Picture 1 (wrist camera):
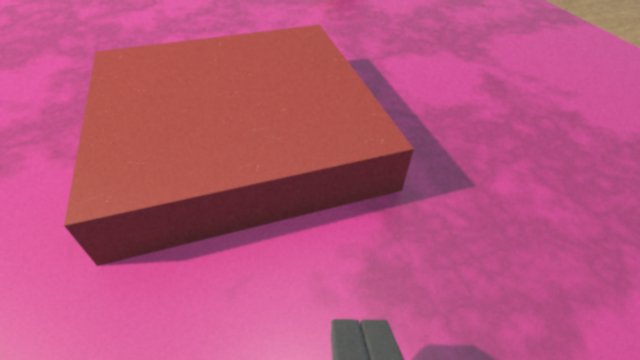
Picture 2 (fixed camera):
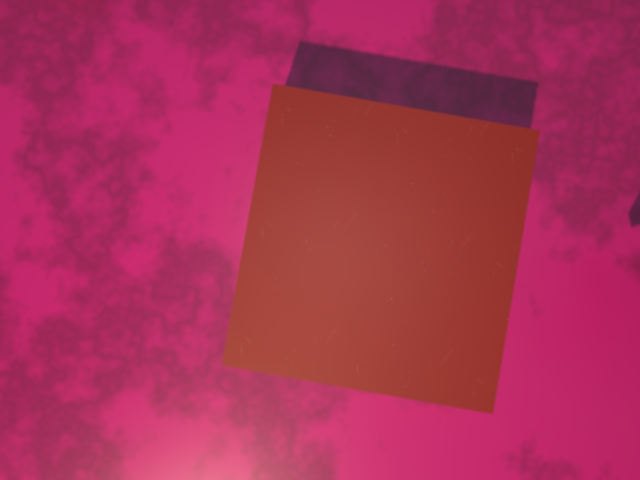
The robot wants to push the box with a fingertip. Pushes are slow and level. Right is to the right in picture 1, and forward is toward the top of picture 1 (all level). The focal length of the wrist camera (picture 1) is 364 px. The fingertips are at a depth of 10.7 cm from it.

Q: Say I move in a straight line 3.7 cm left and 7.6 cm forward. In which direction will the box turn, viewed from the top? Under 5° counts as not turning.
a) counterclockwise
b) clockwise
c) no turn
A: c

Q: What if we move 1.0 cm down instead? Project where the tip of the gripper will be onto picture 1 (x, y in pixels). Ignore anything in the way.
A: (356, 342)

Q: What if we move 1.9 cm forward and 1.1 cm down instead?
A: (352, 288)

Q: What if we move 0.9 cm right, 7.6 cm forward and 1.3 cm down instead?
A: (362, 177)
